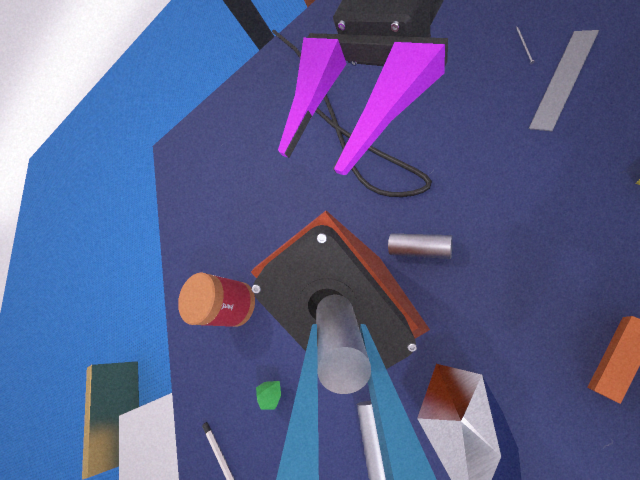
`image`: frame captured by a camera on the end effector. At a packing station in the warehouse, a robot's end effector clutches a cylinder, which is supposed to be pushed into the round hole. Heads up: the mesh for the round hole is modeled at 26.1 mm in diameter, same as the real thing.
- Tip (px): (334,311)
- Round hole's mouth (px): (327,306)
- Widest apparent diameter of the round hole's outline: 39 px
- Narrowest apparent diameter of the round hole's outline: 35 px
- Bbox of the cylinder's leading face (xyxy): [316, 294, 353, 328]
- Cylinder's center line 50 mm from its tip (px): (342,357)
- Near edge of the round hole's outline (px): (327,288)
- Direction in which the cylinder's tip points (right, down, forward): [0.00, -0.23, 0.97]
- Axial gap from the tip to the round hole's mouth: 0.30 cm
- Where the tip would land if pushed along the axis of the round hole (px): (334,309)
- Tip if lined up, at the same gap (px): (327,308)
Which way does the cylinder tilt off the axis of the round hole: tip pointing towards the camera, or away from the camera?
Away
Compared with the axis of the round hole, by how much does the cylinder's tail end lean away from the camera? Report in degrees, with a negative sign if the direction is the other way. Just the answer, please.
-4
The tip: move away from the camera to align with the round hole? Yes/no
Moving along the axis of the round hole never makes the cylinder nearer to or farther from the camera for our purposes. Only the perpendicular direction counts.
No
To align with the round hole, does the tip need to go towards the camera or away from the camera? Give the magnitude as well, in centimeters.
Towards, 0.19 cm
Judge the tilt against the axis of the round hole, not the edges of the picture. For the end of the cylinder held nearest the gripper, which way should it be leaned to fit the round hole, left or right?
left
